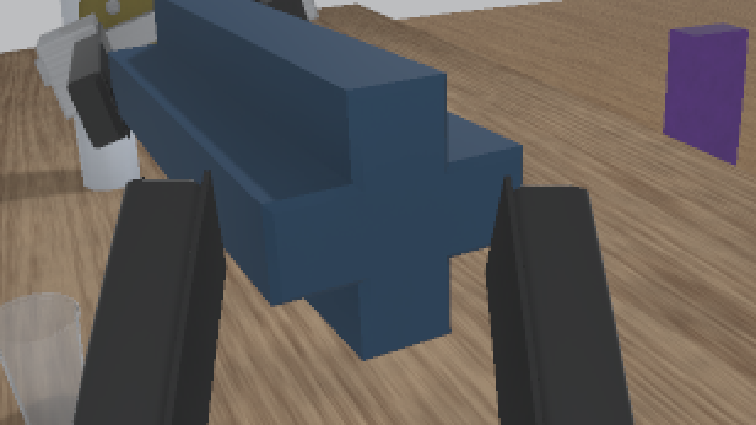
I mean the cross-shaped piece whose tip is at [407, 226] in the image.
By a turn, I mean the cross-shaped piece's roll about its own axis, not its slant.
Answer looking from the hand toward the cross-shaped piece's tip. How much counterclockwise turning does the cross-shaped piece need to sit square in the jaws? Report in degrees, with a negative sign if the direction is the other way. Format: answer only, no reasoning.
-16
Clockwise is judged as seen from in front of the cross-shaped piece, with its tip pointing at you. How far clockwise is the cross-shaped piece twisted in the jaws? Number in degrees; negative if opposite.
16
